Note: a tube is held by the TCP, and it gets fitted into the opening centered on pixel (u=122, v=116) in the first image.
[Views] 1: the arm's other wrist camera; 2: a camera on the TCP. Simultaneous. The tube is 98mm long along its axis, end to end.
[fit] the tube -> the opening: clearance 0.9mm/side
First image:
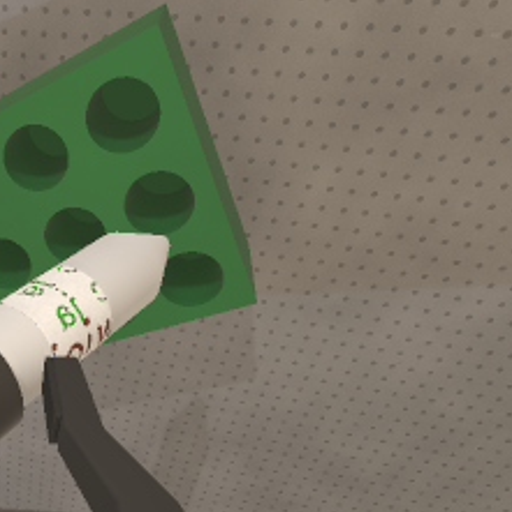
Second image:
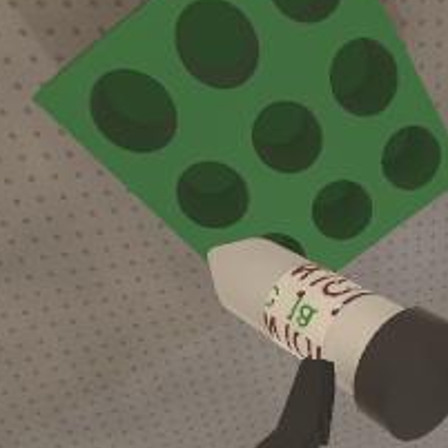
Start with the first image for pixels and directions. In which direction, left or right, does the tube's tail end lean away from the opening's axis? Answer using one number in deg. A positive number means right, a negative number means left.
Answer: -26
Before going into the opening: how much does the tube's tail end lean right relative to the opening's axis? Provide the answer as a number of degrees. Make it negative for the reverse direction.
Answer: -26
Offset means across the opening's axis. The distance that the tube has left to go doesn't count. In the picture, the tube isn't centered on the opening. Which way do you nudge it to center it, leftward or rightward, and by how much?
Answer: Leftward, 22.6 mm
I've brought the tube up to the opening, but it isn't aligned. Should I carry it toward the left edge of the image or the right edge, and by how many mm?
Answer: The left edge, 22.6 mm
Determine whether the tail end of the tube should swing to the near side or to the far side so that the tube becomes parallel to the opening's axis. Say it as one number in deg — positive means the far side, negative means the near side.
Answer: -3
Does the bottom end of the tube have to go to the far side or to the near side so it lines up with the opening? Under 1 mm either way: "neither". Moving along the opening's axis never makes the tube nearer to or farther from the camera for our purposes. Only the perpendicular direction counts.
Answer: Near side
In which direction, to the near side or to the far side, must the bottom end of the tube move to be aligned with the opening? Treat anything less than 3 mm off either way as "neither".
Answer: Near side
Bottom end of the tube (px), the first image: (161, 244)
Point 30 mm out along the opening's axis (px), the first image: (112, 142)
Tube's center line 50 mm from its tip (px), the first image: (69, 310)
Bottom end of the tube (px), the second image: (216, 255)
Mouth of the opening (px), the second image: (275, 261)
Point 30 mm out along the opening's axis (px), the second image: (286, 294)
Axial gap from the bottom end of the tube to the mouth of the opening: 43.3 mm
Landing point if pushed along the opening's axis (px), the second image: (210, 209)
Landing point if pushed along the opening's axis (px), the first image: (167, 193)
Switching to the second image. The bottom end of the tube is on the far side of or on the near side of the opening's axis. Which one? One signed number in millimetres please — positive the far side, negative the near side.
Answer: -27.3
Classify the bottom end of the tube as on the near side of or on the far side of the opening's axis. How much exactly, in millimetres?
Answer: Near side, 27.3 mm
